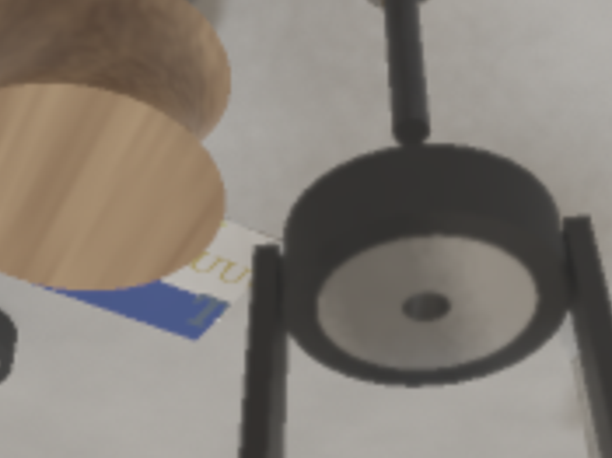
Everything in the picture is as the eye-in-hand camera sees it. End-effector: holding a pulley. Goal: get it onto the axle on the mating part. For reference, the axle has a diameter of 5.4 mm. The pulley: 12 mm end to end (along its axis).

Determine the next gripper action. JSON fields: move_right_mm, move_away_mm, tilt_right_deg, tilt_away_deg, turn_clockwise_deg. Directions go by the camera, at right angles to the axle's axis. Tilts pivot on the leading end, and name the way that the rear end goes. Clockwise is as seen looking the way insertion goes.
{"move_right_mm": 0.0, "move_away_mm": 0.0, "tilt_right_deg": 0, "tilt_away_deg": 0, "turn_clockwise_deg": 0}
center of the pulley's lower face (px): [420, 235]
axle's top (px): [411, 132]
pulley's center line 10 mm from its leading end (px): [425, 297]
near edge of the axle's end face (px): [410, 118]
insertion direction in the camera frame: [-0.02, -0.77, 0.64]
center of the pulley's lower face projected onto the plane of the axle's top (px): [411, 132]
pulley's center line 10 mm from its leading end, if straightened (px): [425, 297]
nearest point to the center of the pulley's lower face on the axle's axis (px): [420, 235]
